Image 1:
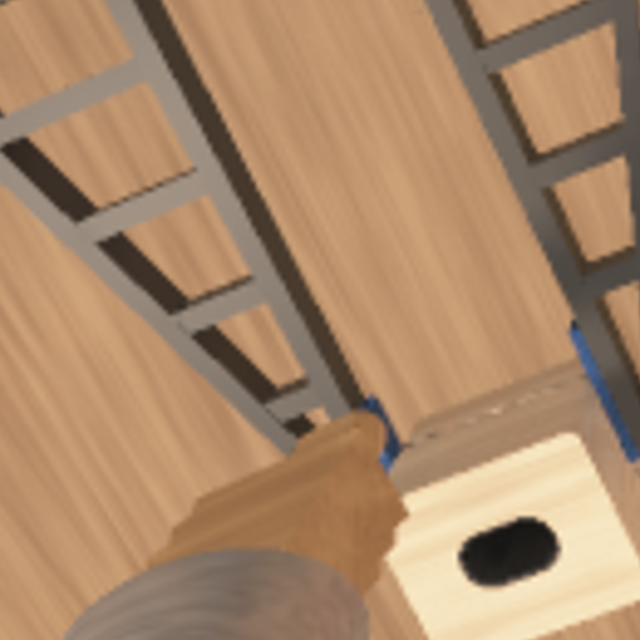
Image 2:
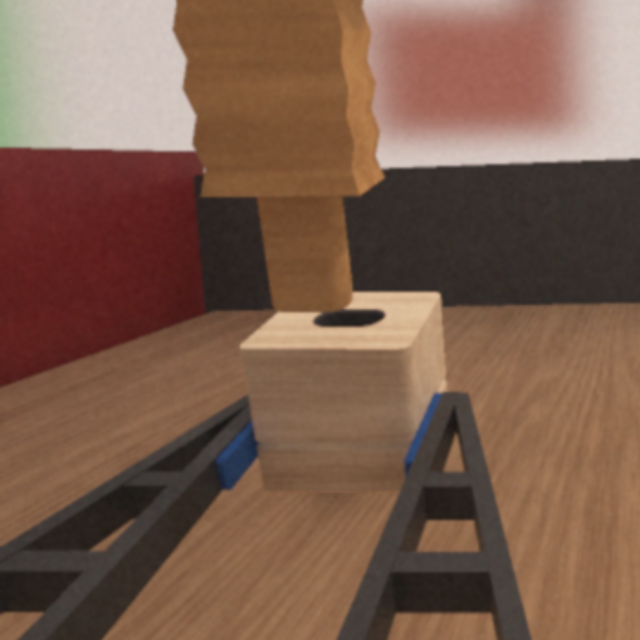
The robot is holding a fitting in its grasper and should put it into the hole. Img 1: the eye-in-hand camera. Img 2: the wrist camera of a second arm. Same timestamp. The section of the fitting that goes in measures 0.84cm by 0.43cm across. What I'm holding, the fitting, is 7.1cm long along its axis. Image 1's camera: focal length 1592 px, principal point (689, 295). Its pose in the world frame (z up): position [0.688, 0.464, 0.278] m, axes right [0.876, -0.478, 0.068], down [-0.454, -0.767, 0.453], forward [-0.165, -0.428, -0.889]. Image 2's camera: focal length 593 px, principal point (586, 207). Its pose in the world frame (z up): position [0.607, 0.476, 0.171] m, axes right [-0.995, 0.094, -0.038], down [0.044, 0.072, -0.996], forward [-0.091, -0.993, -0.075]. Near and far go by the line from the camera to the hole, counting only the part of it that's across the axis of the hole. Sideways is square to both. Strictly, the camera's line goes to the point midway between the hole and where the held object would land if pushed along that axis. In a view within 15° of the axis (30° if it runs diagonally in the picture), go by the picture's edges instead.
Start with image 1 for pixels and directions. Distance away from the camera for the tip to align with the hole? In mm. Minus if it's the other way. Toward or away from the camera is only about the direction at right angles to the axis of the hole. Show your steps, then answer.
Image 1: tip at (343, 440), hole at (509, 553)
Image 2: tip at (314, 304), hole at (349, 317)
Let g be the gap along the axis, d the offset away from image 1's camera, and s the offset to the right in image 1
s ≈ -18.3 mm
In image 1 it looks -5.1 mm out along the axis: 0.48 g + 0.87 d + 0.11 s = -5.1
In image 2 it looks 2.1 mm out along the axis: 0.92 g + 0.13 d + 0.38 s = 2.1
Solving: g = 11.2 mm, d = -9.7 mm
=> +9.7
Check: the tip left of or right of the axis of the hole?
left
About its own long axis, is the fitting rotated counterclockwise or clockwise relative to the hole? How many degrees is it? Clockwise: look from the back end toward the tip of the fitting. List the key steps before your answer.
Across its tip, its midline runs from (332, 421) to (355, 460)
Matched to the hole, that would run from (333, 421) to (354, 460)
So it's rolled about 2° counterclockwise
=> counterclockwise, 2°
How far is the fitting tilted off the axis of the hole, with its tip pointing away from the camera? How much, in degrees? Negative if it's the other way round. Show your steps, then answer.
If it were straight, the fitting would be seen about 27° from end-on
It's seen about 27° from end-on
Its back end leans 27 - 27 = 0°
=> 0
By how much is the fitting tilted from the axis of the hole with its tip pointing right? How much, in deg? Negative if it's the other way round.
0
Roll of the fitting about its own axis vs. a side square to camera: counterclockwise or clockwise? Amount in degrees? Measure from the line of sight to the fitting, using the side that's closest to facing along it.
clockwise, 32°
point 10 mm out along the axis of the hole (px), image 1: (493, 603)
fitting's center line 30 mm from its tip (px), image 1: (239, 609)
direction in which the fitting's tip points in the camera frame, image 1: [0.04, -0.31, 0.95]
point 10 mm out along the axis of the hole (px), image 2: (342, 254)
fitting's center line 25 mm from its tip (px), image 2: (284, 74)
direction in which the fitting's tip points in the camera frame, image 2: [0.00, 0.97, 0.26]
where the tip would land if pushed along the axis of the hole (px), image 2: (325, 393)
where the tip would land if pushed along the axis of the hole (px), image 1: (372, 394)
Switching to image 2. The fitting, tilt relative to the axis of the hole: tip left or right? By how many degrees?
0°
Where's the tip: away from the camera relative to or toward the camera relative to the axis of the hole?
toward
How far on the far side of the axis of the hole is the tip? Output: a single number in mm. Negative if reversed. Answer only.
-20.4
